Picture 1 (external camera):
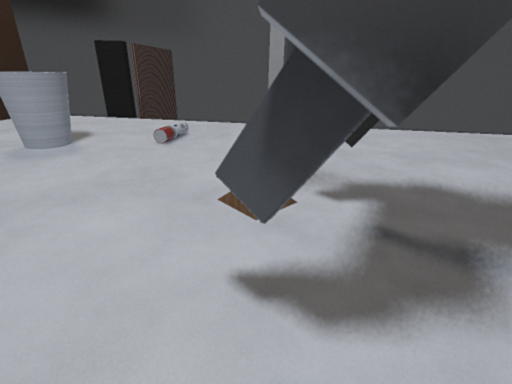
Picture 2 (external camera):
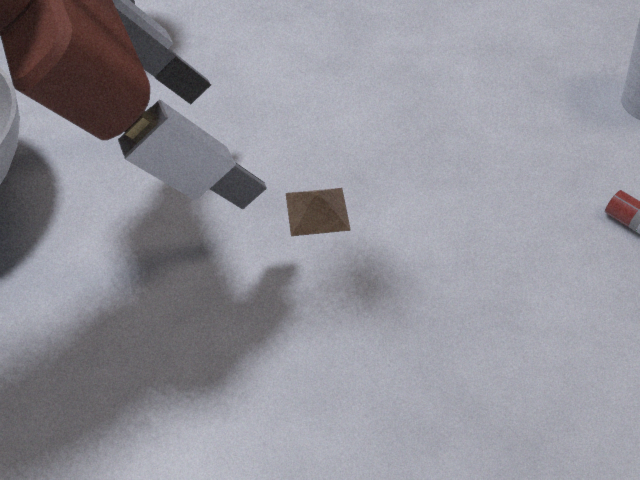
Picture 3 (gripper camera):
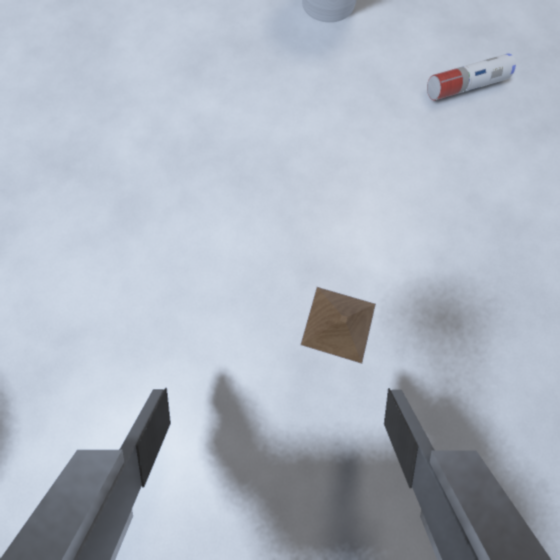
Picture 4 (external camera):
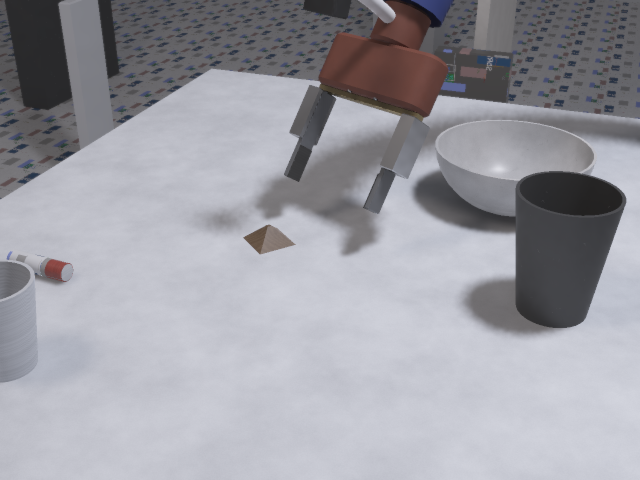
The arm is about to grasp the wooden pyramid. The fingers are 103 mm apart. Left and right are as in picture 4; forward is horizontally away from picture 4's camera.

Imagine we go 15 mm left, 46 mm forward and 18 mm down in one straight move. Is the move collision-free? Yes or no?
Yes
